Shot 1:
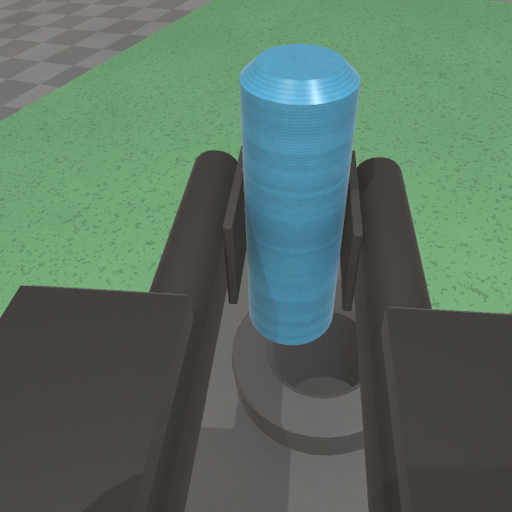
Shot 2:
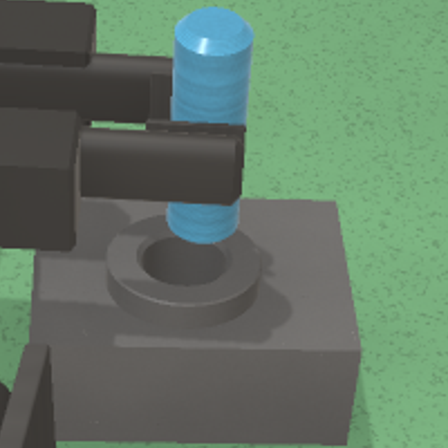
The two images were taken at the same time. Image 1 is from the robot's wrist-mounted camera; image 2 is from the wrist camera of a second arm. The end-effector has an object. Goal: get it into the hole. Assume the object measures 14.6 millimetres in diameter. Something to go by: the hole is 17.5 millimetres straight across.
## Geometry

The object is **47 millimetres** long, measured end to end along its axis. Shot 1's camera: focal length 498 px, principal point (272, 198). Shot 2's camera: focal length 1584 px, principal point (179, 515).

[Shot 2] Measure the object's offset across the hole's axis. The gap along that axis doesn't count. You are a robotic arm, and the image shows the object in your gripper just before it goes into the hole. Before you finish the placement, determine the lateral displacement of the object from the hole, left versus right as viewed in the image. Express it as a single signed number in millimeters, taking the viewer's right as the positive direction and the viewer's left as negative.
+3.3 mm
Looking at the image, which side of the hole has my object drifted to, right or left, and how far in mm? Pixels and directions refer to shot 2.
Right, 3.3 mm
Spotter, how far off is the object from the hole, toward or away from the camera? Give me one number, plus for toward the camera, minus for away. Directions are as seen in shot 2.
-5.4 mm
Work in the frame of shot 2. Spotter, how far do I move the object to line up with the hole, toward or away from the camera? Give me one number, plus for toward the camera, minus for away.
+5.4 mm
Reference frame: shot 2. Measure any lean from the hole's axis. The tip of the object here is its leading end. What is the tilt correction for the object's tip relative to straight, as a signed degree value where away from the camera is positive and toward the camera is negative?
-5°
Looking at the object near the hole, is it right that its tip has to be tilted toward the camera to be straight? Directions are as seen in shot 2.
Yes
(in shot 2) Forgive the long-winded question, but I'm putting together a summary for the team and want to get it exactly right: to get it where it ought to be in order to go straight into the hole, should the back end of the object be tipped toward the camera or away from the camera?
Away
